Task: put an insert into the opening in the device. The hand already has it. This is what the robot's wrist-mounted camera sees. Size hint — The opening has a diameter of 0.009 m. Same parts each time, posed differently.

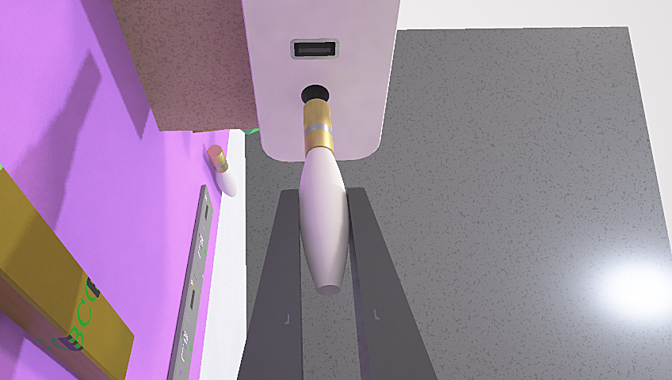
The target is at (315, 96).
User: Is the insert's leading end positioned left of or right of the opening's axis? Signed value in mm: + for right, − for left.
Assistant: 0

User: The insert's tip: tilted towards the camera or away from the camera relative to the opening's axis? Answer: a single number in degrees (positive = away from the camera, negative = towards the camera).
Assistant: 0

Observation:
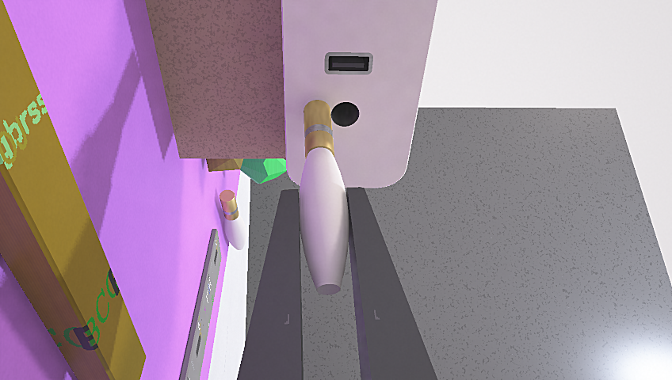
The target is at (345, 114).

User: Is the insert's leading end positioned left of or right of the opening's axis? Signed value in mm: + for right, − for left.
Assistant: -9

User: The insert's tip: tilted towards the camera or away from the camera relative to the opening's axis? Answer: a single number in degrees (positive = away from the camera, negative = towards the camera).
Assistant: -10

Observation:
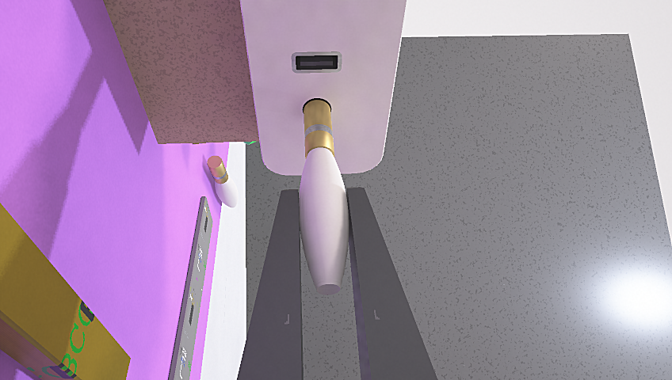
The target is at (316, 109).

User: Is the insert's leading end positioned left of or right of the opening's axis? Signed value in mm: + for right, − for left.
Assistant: 0

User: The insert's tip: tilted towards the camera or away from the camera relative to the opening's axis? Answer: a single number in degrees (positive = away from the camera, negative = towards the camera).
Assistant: 0

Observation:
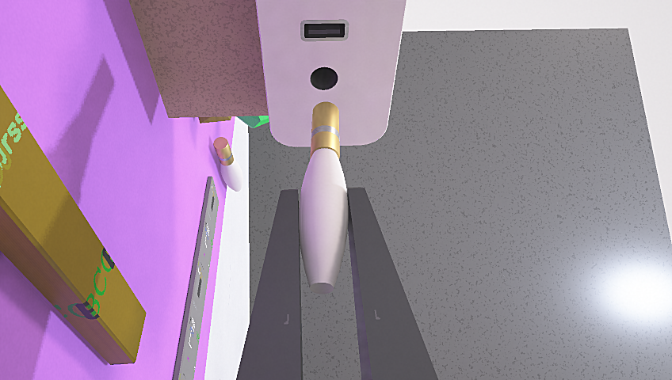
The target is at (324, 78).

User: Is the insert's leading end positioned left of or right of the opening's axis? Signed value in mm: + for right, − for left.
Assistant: 0

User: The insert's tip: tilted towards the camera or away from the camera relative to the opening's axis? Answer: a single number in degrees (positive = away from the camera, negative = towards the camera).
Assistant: +2

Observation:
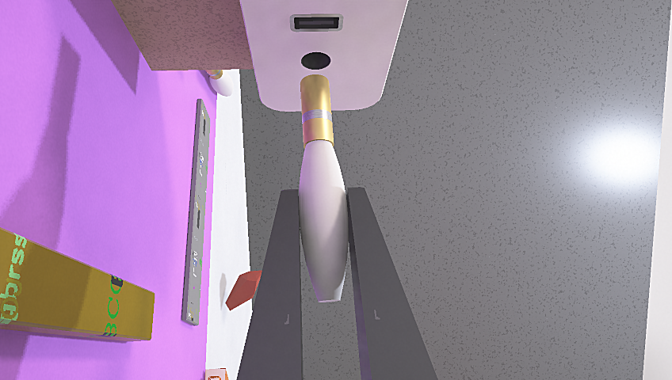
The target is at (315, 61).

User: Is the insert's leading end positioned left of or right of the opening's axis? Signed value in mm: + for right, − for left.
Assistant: -1

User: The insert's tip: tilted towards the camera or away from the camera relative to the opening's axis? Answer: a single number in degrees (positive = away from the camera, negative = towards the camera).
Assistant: 0

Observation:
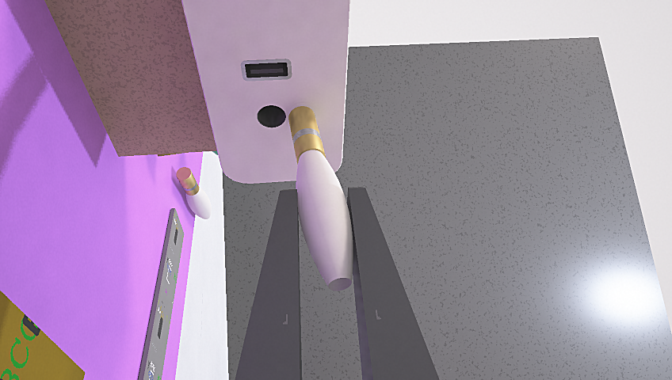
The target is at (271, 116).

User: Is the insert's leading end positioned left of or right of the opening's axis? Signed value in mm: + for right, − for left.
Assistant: +10

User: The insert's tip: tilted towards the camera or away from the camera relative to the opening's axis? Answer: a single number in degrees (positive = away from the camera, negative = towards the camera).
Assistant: +2
